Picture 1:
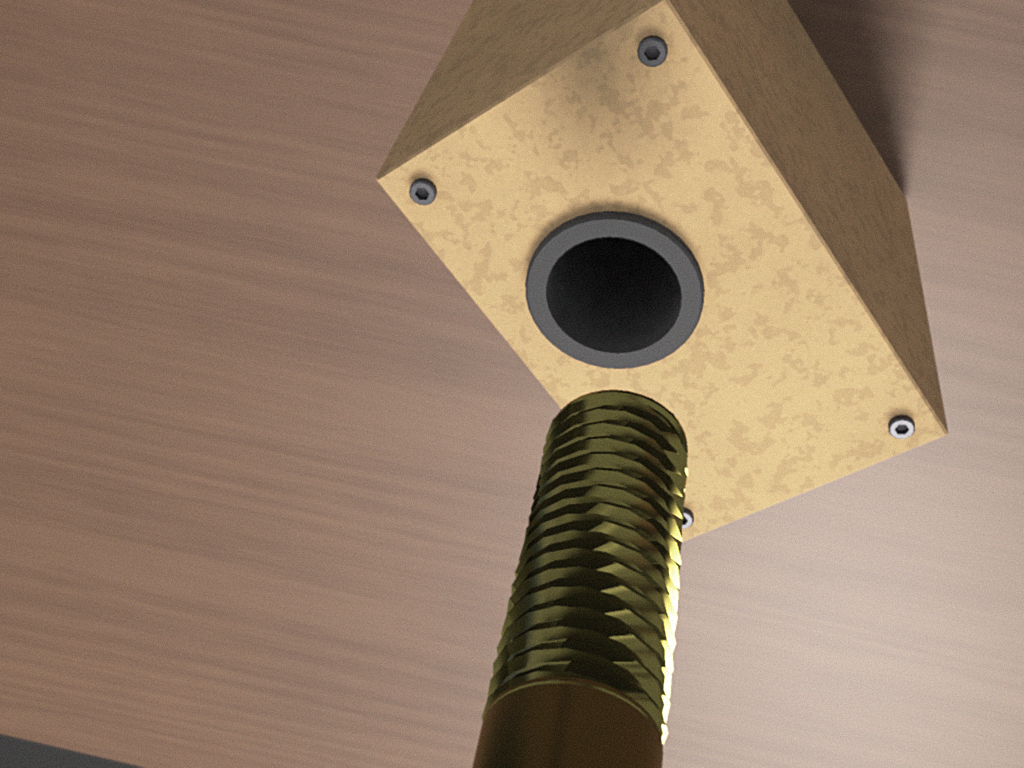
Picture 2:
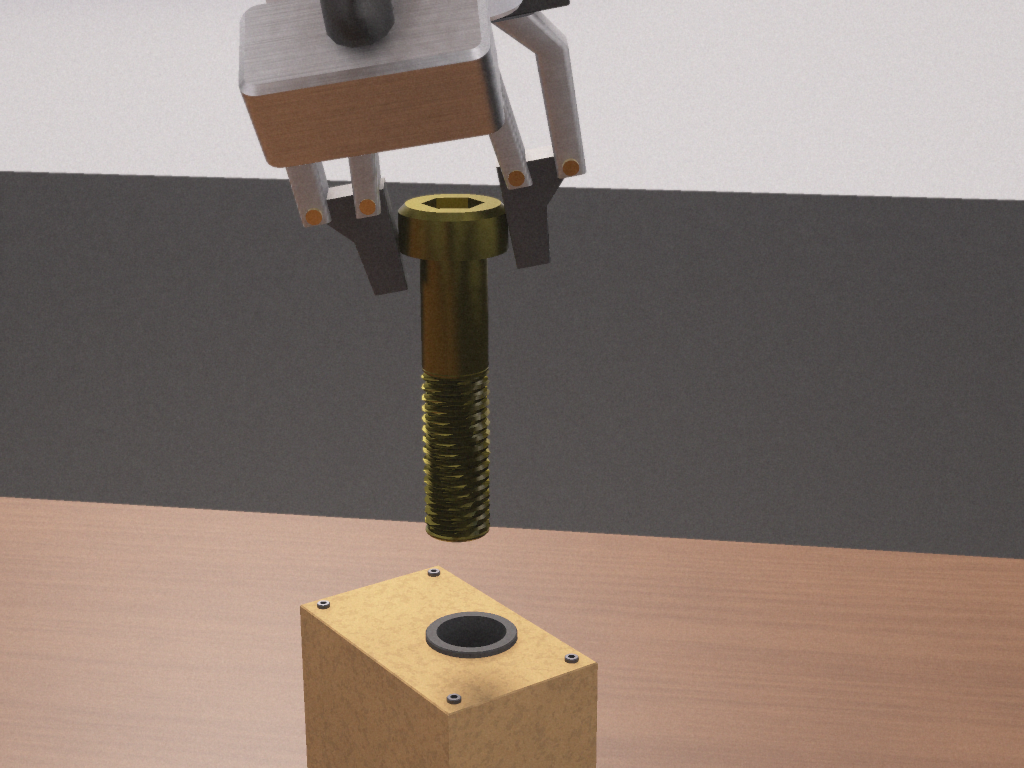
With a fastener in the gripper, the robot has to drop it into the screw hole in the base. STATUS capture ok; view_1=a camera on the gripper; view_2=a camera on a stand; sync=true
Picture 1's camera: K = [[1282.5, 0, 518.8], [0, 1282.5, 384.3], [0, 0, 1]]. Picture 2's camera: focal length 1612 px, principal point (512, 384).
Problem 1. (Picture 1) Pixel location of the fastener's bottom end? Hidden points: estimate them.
(618, 443)
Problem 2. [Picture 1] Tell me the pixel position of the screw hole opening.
(613, 296)
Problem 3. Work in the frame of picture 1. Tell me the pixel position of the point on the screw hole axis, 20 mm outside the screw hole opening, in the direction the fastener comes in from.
(599, 369)
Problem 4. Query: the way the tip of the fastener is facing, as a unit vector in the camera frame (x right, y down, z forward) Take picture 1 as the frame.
[0.16, -0.58, 0.80]
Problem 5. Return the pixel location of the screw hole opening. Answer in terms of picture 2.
(471, 631)
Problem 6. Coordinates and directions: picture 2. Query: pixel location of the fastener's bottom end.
(457, 530)
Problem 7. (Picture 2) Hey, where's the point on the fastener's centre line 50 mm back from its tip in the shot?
(455, 370)
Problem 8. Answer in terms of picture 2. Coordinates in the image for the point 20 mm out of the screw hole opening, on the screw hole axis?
(470, 570)
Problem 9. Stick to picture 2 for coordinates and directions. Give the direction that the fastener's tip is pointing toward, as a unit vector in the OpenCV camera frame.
[0.00, 0.95, 0.30]
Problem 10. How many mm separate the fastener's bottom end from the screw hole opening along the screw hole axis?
31.3 mm
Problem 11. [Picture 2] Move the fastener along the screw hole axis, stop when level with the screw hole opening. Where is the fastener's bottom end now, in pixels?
(458, 625)
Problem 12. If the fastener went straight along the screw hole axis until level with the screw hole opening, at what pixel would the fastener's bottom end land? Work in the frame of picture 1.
(637, 321)
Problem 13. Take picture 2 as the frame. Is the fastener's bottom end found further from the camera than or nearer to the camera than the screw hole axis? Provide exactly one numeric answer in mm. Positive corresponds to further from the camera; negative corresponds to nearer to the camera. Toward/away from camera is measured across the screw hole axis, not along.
4.3
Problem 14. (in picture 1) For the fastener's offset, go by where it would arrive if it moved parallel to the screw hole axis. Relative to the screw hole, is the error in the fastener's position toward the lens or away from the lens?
Away from the lens
